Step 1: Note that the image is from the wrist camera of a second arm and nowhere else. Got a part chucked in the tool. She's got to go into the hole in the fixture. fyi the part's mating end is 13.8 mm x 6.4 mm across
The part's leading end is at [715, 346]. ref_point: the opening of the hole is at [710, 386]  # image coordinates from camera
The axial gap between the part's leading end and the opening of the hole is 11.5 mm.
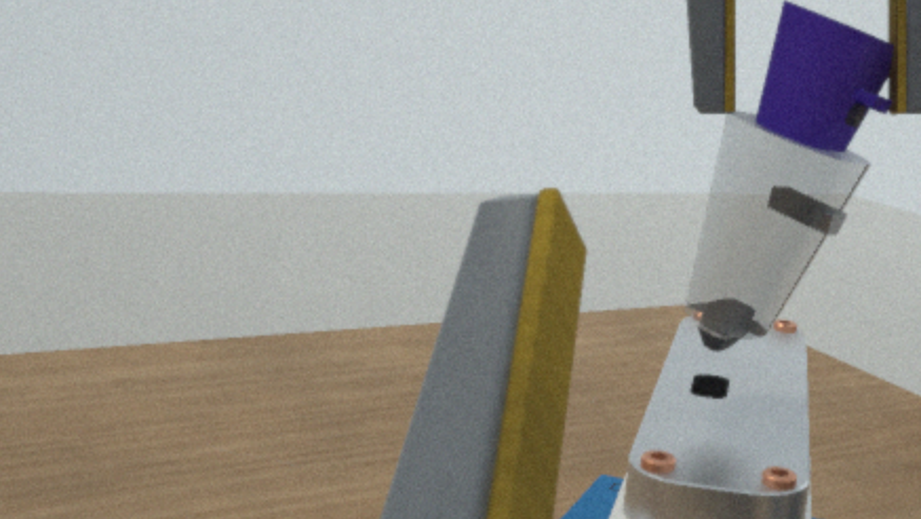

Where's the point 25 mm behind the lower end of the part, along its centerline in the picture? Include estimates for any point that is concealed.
[762, 232]
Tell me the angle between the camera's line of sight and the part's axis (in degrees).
74
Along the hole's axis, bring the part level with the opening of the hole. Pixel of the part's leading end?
[708, 402]
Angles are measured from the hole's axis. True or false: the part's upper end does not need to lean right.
true
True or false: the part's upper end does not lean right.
false
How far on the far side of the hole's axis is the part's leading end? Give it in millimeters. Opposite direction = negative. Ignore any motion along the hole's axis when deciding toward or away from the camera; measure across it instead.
-10.5
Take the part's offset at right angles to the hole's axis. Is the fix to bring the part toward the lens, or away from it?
Away from the lens, 10.5 mm.
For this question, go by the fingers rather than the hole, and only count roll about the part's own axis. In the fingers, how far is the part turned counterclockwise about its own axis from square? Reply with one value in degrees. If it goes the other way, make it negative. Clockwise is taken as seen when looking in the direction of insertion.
-26
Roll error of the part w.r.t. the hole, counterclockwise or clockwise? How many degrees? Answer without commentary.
22° clockwise
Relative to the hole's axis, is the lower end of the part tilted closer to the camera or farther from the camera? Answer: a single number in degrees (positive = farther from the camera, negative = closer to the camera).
0
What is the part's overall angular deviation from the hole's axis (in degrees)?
15
